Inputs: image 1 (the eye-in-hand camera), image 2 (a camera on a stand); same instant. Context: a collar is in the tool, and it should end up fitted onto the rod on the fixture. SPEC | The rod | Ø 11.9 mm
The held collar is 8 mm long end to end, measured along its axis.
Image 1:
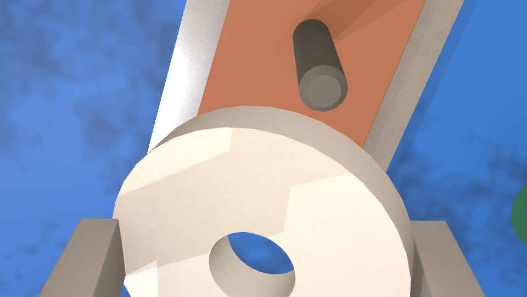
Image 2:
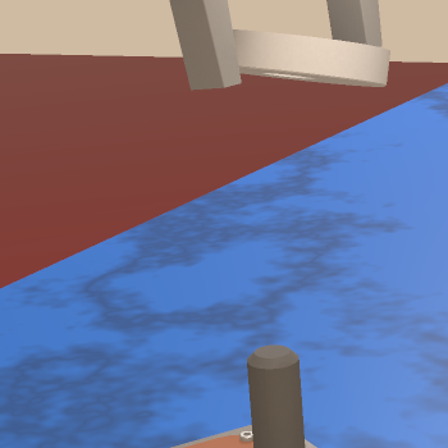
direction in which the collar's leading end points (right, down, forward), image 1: [0.28, -0.42, 0.86]
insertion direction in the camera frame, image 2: [0.08, 0.97, 0.24]
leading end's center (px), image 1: (267,239)
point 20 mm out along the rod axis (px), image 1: (331,124)
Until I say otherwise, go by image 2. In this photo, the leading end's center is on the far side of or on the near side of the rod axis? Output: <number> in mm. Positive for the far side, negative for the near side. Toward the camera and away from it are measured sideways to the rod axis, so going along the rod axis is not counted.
10.4
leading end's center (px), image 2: (290,76)
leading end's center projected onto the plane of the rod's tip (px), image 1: (268,96)
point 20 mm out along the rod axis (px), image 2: (266,267)
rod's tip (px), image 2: (272,351)
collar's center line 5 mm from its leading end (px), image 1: (257,258)
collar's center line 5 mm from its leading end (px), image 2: (292,53)
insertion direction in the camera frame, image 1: [0.01, -0.43, 0.90]
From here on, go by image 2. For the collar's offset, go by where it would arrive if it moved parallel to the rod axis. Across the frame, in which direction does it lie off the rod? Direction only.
right
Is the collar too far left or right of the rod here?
right
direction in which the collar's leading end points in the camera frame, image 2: [-0.11, 0.99, 0.05]
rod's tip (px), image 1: (323,91)
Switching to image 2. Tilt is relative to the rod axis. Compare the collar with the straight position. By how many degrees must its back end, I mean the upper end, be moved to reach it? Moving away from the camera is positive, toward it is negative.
-11.7°
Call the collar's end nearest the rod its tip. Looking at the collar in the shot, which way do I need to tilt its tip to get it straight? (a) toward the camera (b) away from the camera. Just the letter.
b
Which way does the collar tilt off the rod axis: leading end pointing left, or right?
left
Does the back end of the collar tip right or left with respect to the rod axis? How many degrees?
10.6° right
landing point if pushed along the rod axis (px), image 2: (307,332)
